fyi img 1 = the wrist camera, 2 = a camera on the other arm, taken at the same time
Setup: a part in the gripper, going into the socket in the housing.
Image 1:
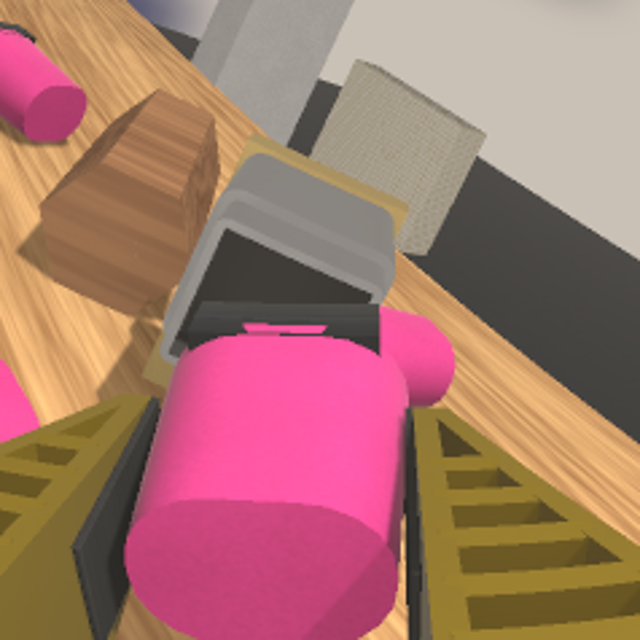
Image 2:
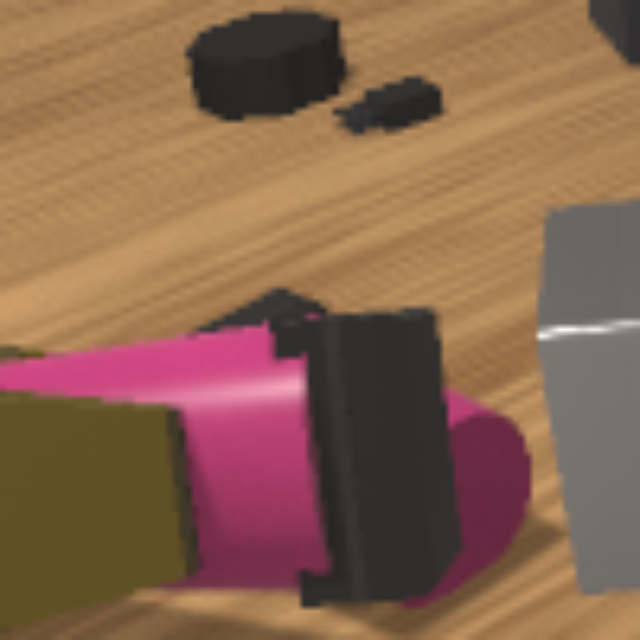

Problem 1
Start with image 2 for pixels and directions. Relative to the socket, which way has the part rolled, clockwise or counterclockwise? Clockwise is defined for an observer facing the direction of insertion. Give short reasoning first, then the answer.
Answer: Across its tip, its midline runs from [422, 315] to [450, 567]
Matched to the socket, that would run from [416, 329] to [454, 547]
So it's rolled about 25° counterclockwise
=> Counterclockwise
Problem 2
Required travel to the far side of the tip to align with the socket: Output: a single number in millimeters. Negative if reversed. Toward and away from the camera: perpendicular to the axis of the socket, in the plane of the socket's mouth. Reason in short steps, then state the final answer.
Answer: Image 2: tip at [435, 442], socket at [562, 397]
Image 1: tip at [293, 376], socket at [267, 326]
Let g be the gap along the axis, d the offset away from image 2's camera, and s the offset downward in image 2
s ≈ 3.1 mm
In image 2 it looks 12.5 mm out along the axis: 1.0 g - 0.09 d = 12.5
In image 1 it looks 5.9 mm across the axis (right is positive): -0.92 d + 0.38 s = 5.9
Solving: g = 12.0 mm, d = -5.1 mm
=> 5.1
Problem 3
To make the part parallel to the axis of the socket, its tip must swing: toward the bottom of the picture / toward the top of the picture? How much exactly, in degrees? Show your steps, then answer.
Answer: Tip at [435, 442]
20 mm back along its center line: [232, 458]
If it were straight, that would be at [233, 460]
The difference has a component of 1.8 px toward the top of the picture
At about 10.49 px/mm, that's 1.8 / 10.49 = 0.2 mm
Its tail end leans asin(0.2 / 20) = 1° that way, so its tip points toward the bottom of the picture
=> Up, 1 degree
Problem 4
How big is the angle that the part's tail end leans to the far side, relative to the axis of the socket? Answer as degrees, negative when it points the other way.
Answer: -2
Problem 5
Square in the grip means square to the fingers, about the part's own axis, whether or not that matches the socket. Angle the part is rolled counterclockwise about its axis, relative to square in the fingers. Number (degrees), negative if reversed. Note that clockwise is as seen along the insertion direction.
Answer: 0
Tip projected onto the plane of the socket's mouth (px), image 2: [561, 430]
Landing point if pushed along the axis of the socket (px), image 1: [301, 342]
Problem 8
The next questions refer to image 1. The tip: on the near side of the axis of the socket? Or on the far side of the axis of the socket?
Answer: Far side
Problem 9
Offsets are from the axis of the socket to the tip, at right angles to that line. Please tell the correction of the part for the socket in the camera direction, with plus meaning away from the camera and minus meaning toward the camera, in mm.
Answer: -1.2 mm
